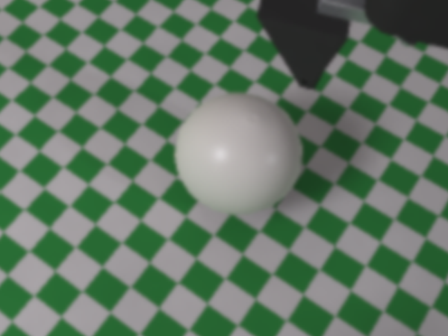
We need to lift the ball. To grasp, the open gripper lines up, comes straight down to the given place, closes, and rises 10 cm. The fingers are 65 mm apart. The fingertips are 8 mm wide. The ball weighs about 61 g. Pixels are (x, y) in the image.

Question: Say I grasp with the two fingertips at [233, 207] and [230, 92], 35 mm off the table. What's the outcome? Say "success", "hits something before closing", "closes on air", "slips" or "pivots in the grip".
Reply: success
